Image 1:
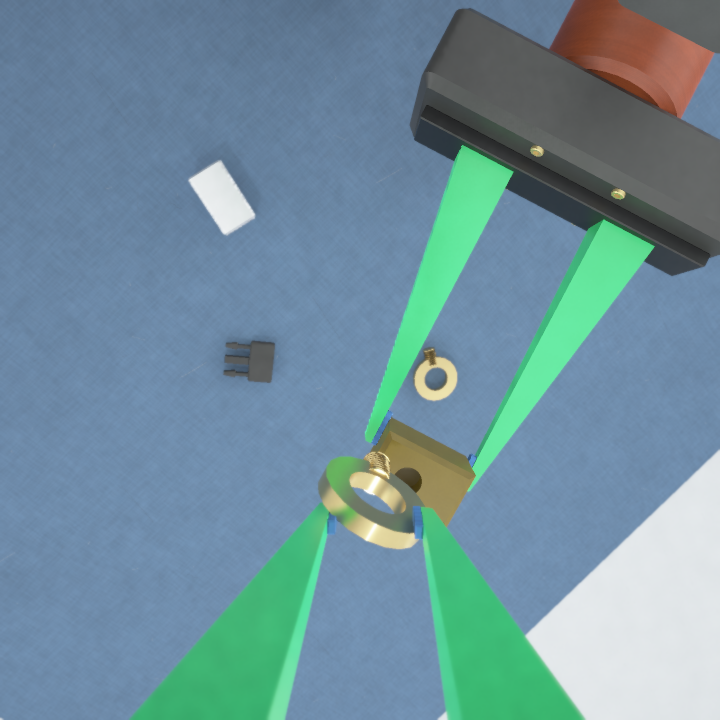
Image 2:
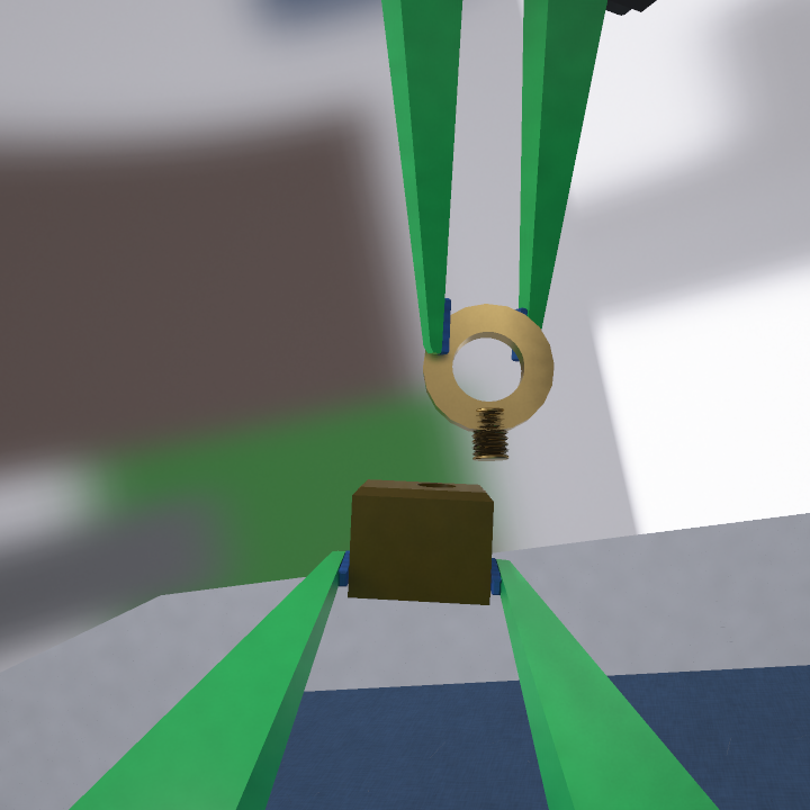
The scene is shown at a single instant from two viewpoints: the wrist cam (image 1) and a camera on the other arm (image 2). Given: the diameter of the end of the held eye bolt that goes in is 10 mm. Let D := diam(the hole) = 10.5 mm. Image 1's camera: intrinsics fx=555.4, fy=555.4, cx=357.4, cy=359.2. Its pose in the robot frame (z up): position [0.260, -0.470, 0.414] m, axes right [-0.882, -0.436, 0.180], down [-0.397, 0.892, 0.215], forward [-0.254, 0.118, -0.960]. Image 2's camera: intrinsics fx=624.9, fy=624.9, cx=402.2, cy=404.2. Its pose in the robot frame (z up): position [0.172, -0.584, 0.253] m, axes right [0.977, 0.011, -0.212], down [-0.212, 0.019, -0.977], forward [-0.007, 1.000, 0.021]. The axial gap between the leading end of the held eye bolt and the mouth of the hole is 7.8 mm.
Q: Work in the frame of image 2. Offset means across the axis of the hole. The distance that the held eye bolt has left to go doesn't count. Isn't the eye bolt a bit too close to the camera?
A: Yes

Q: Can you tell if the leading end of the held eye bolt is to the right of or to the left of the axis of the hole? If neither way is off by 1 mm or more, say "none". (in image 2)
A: right

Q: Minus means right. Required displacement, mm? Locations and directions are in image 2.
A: 14.1 mm

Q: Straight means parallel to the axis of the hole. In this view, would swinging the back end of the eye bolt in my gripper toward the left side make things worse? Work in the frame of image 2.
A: Yes

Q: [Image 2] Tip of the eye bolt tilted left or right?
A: Right

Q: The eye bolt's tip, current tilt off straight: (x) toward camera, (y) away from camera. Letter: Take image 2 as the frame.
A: x

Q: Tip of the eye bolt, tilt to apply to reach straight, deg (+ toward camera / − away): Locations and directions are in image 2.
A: -8.6°
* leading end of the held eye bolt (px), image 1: (376, 463)
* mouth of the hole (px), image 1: (407, 481)
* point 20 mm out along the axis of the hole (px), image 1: (409, 501)
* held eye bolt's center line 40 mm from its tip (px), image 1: (371, 528)
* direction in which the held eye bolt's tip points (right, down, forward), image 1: [0.07, -0.27, 0.96]
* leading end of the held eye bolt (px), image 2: (490, 459)
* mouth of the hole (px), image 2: (436, 485)
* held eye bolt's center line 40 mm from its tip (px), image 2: (485, 314)
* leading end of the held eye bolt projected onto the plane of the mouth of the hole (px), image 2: (489, 489)
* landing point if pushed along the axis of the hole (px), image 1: (376, 457)
